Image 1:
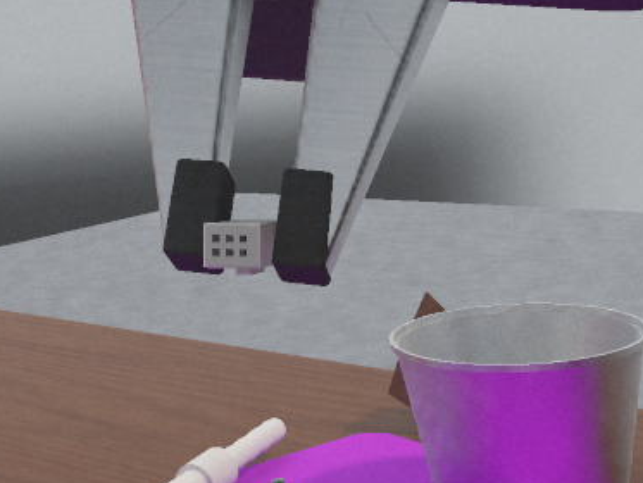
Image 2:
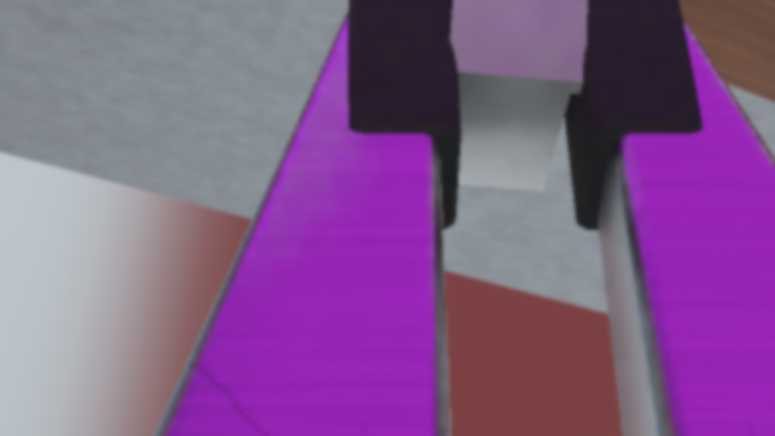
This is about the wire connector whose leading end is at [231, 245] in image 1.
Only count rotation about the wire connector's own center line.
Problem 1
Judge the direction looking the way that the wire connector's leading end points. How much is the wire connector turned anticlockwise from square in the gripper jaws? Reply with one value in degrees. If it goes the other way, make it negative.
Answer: -5

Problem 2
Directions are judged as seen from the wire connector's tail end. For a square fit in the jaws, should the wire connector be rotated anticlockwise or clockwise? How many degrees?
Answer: anticlockwise, 5°
